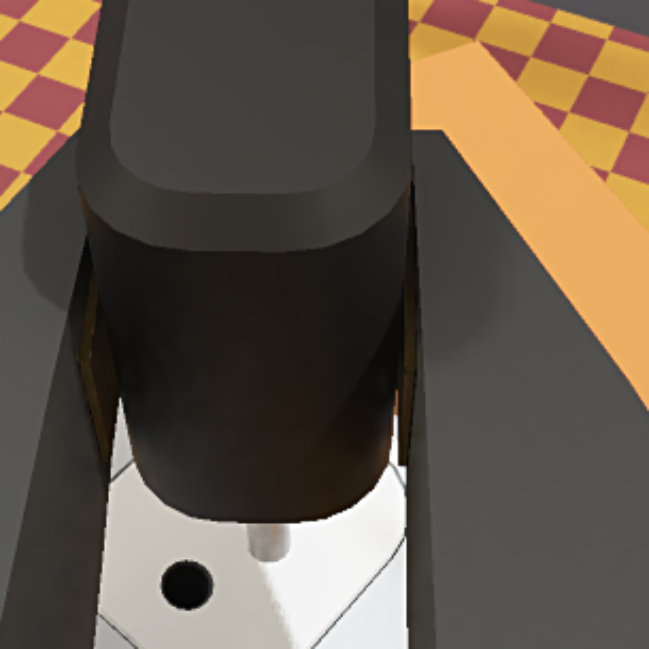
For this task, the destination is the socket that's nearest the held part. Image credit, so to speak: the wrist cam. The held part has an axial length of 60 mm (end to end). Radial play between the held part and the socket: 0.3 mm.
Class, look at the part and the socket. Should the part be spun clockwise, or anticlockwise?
clockwise
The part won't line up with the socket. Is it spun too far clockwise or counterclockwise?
It's spun 38° too far counterclockwise.
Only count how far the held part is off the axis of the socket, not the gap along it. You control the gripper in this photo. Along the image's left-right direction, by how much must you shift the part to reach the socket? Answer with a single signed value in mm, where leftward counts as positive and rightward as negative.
+1.2 mm
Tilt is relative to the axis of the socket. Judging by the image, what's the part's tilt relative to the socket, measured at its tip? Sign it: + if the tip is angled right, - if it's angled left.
10°
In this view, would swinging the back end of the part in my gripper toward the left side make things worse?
Yes
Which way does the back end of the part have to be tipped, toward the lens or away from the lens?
Toward the lens
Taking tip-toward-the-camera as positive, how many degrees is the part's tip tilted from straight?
2 degrees
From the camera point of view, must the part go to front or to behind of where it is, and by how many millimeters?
To front, 0.9 mm
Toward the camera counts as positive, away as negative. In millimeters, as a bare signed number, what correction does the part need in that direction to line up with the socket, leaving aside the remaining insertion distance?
0.9
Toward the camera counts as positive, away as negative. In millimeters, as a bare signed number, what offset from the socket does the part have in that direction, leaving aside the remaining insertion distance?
-0.9
